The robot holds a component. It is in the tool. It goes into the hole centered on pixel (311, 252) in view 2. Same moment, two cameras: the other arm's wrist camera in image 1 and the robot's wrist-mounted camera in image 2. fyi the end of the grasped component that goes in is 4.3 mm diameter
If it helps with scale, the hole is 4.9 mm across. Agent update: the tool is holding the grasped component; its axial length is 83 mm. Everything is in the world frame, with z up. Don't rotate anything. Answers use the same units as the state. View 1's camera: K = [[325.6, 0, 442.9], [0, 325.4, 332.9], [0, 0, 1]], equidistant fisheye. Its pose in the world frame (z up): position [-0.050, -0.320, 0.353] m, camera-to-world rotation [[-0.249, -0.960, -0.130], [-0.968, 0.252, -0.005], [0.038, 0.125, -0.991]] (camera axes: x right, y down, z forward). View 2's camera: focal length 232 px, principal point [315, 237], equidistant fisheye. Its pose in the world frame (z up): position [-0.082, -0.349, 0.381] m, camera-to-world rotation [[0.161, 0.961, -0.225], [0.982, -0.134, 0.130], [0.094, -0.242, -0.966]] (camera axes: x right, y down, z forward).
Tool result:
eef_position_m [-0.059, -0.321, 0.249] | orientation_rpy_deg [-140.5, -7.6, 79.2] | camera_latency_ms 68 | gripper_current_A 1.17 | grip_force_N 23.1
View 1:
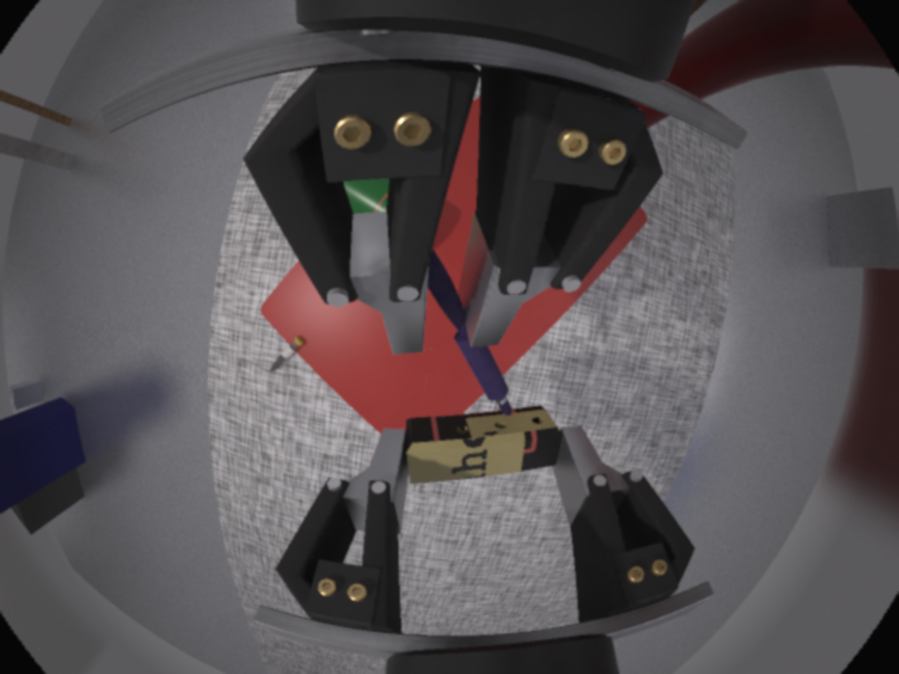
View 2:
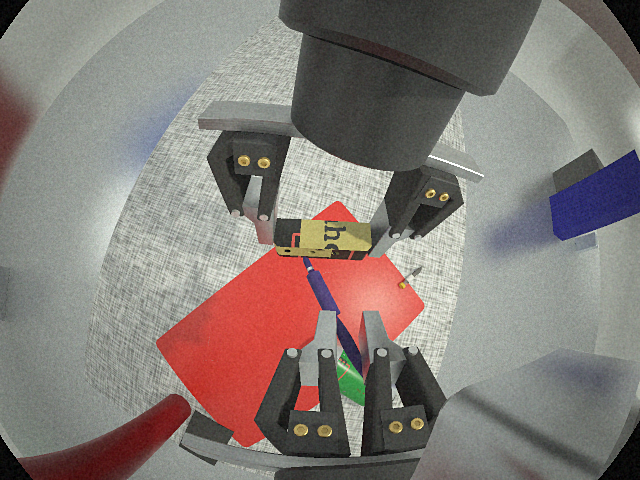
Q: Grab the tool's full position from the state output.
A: [-0.059, -0.321, 0.249]

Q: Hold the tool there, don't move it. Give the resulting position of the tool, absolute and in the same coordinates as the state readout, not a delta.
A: [-0.059, -0.321, 0.249]
